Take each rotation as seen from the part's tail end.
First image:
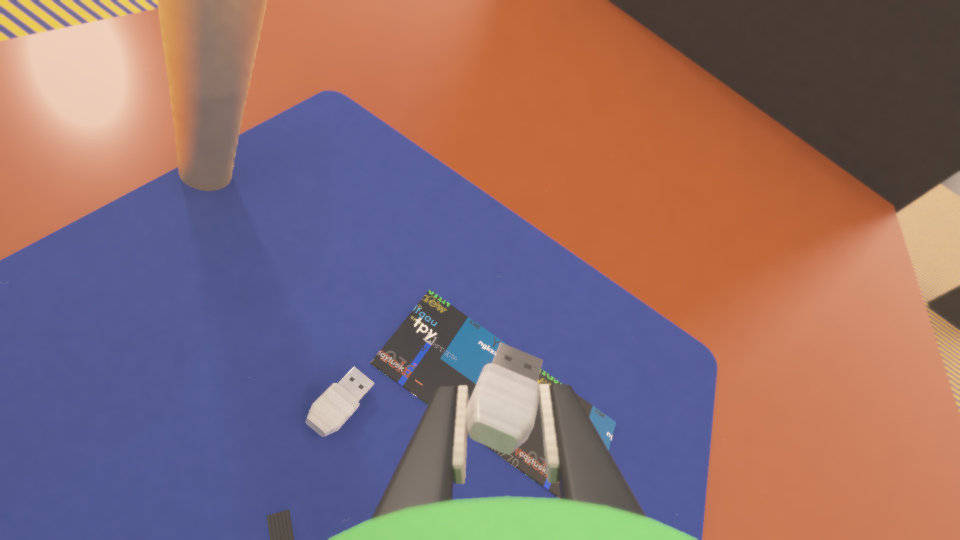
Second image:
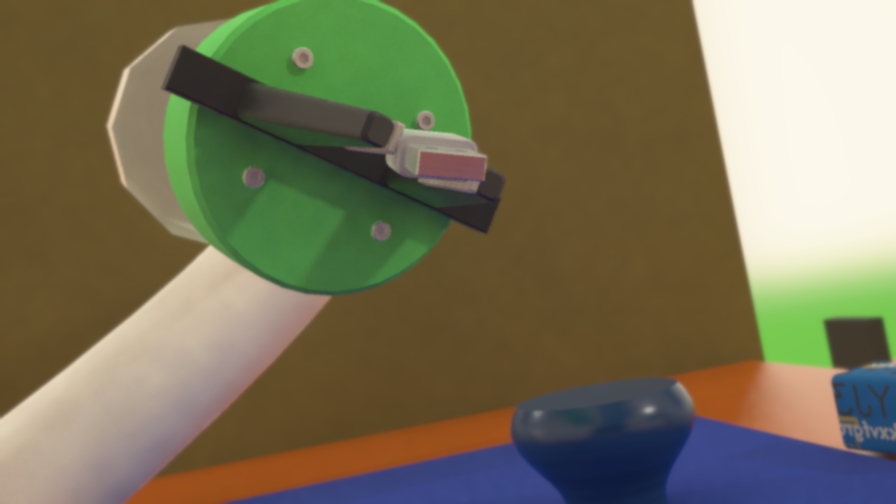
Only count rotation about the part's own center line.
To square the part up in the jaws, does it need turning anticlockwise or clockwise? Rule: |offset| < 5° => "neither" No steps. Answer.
anticlockwise
